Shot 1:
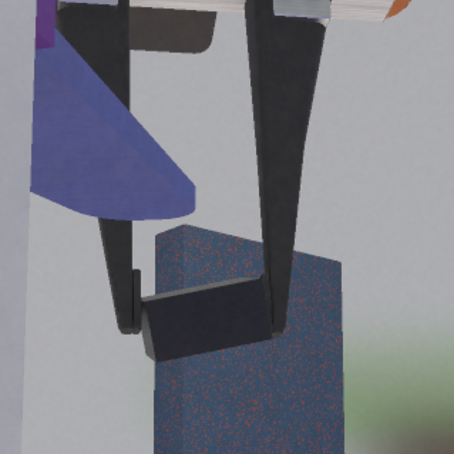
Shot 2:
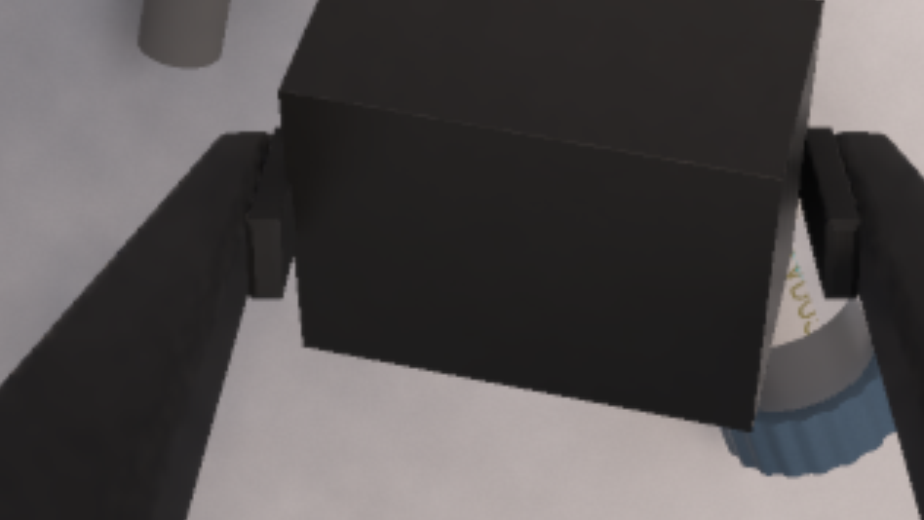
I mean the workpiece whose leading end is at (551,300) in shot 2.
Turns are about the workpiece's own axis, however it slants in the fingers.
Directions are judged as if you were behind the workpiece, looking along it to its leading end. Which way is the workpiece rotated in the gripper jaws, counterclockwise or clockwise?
clockwise

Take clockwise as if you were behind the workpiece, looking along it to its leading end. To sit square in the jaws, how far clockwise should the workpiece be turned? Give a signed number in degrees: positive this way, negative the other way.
-13

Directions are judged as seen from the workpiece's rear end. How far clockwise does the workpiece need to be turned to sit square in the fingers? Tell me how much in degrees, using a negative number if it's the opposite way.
-13
